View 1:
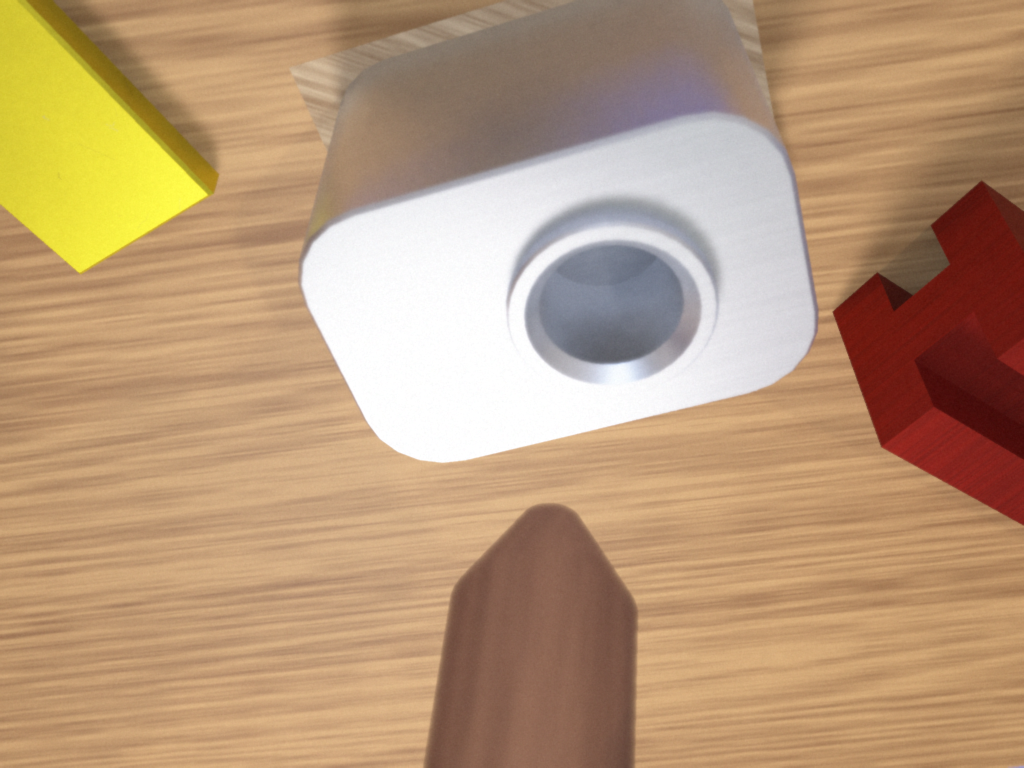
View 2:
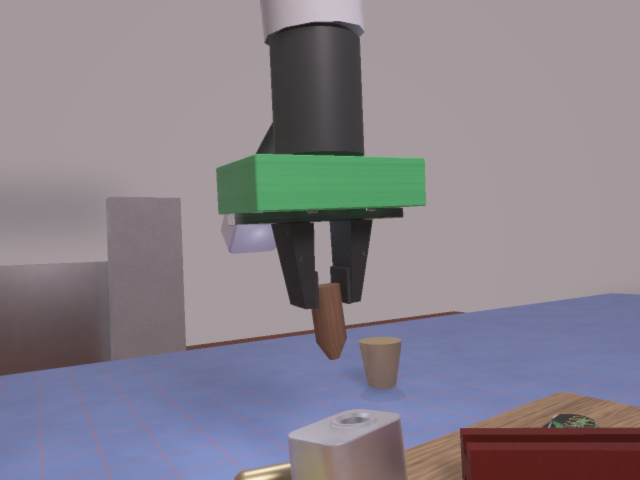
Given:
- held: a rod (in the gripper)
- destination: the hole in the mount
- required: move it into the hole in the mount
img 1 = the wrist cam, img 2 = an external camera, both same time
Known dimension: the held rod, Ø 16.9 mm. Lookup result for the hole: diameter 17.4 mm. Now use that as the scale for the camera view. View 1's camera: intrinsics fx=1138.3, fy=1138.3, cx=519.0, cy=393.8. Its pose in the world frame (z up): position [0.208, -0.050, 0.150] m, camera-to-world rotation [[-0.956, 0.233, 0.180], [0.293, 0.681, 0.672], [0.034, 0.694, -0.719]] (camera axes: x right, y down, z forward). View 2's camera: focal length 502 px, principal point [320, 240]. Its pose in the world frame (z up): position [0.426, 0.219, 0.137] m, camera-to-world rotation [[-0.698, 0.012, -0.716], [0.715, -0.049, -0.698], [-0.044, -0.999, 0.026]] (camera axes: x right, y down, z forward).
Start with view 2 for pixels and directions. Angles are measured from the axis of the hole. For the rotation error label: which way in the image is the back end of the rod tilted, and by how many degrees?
Left, 1.8°
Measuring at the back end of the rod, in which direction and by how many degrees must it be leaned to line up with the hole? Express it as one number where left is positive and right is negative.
-1.8°
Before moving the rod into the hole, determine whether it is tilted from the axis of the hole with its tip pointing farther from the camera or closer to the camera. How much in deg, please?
farther, 8.2 degrees
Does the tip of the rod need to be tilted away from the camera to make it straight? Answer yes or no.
no
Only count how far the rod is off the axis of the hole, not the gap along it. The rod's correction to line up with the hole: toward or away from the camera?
Away
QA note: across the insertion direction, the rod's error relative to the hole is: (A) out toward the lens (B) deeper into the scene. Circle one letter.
A
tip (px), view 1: [551, 522]
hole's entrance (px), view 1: [612, 316]
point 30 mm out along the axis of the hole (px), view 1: [634, 492]
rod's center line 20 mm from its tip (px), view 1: [534, 710]
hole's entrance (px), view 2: [353, 418]
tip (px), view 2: [334, 358]
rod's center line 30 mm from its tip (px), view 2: [326, 303]
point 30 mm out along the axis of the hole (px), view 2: [347, 362]
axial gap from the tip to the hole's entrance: 34 mm
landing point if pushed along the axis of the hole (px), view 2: [341, 421]
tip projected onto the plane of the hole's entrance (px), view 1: [543, 320]
